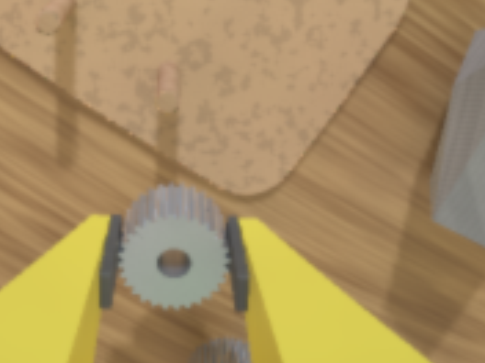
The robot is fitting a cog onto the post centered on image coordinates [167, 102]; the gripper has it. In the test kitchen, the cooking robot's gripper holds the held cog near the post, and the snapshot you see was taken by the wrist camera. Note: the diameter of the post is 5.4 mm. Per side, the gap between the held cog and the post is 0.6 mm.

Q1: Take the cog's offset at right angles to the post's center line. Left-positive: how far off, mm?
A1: -2.1 mm
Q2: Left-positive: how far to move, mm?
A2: 2.1 mm
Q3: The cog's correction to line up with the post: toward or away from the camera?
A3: Toward
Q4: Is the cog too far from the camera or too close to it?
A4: Too far from the camera, by 26.1 mm.
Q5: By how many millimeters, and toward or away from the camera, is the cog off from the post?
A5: 26.1 mm away from the camera.
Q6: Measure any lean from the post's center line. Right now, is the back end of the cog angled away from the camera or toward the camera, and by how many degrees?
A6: Toward the camera, 3 degrees
